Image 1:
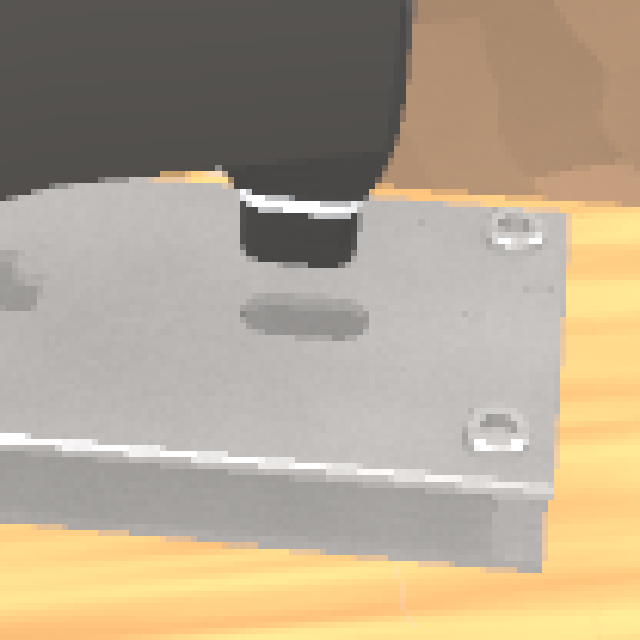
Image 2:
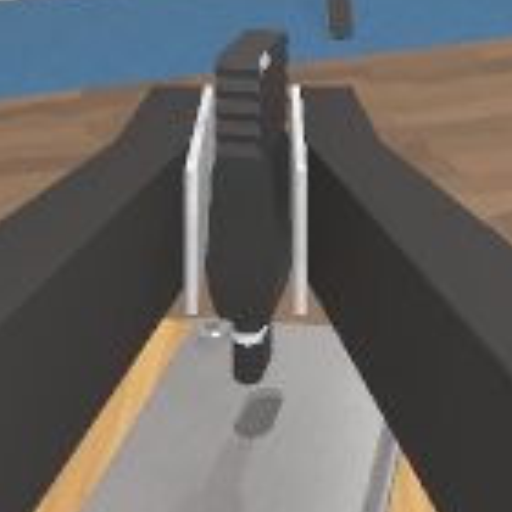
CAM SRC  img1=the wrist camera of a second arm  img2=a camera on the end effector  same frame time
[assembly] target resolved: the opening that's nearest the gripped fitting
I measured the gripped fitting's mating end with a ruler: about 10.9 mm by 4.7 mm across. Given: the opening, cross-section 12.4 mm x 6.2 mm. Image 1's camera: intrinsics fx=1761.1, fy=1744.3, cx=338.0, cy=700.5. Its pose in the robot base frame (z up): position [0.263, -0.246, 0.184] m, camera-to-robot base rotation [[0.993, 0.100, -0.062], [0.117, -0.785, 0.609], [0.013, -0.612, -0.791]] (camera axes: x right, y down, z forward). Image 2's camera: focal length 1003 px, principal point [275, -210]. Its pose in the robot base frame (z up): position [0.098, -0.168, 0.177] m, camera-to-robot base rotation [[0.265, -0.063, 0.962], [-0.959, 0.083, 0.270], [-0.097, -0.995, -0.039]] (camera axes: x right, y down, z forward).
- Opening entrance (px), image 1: [305, 316]
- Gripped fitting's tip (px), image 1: [297, 248]
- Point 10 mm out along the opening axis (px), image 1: [305, 230]
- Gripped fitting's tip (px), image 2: [253, 366]
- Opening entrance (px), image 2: [259, 411]
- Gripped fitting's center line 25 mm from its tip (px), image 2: [253, 208]
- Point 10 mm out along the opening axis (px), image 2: [253, 350]
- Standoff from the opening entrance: 8 mm
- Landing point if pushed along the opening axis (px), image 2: [258, 414]
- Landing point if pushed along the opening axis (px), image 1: [298, 315]
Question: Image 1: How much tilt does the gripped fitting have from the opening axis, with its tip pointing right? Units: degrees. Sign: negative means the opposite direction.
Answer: -3
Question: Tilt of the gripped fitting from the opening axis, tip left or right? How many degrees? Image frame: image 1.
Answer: 3 degrees left
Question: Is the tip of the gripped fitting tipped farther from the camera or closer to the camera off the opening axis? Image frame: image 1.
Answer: Farther
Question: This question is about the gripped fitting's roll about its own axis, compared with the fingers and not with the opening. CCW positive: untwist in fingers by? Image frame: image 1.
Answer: +14°
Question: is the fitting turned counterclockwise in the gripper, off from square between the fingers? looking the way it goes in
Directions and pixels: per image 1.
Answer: no
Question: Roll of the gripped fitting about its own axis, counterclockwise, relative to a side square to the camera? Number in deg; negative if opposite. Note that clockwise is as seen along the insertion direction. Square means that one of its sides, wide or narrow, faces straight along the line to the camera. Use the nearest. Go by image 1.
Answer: -3
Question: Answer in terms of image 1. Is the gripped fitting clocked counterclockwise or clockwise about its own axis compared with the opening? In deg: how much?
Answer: 2 degrees counterclockwise
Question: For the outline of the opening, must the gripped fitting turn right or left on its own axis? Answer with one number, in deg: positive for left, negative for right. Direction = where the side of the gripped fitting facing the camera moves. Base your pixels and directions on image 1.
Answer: 2
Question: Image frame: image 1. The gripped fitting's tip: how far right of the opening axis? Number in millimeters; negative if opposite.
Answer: -1
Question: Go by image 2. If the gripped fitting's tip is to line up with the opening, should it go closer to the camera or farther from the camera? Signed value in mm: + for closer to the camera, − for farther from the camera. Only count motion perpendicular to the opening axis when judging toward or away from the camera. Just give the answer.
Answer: -1
